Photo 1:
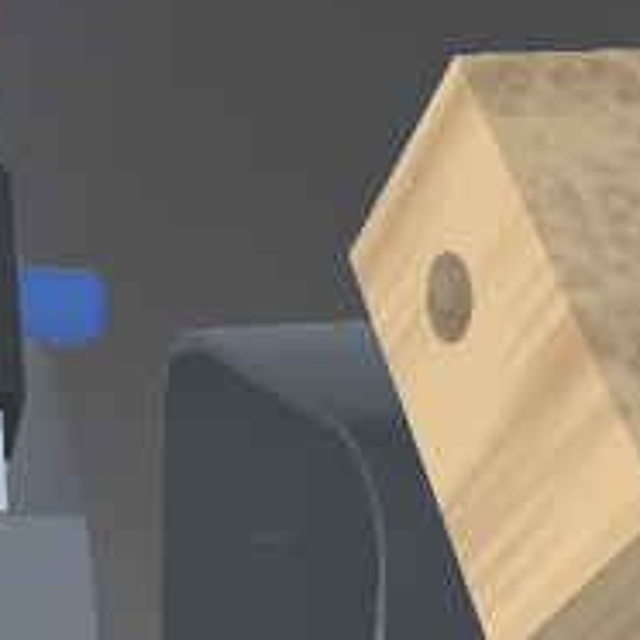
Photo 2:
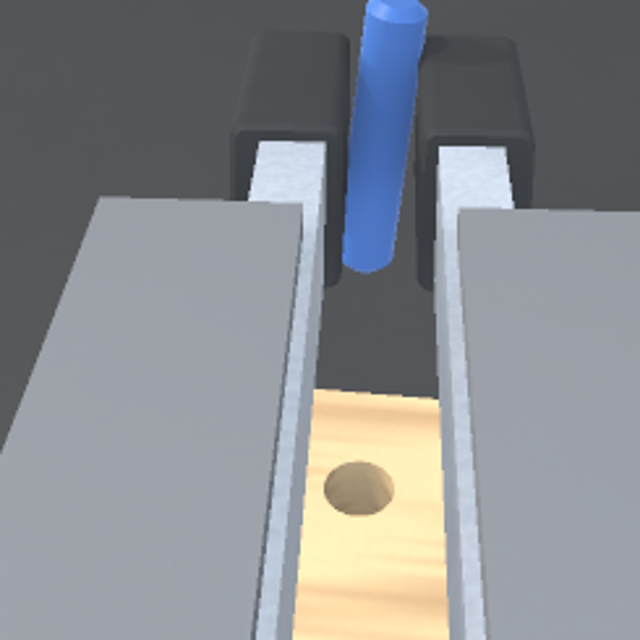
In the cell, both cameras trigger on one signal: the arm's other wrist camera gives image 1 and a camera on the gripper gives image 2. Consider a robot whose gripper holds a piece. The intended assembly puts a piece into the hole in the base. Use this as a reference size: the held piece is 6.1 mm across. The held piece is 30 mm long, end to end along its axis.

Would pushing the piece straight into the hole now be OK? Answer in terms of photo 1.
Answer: No. Swing the piece's rear end 6 degrees toward the bottom of the picture and 2 degrees further from the camera, pivoting on its tip. Then guide it straight in.
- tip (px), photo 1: (99, 308)
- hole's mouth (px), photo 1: (448, 297)
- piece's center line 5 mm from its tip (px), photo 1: (40, 304)
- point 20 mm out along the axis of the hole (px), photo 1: (223, 309)
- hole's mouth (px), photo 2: (359, 488)
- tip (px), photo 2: (362, 261)
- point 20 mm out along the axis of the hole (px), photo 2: (361, 346)
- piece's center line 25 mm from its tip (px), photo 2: (392, 47)
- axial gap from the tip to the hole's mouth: 30.5 mm
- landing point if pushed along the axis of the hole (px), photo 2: (359, 482)
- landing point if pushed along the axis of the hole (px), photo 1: (445, 290)
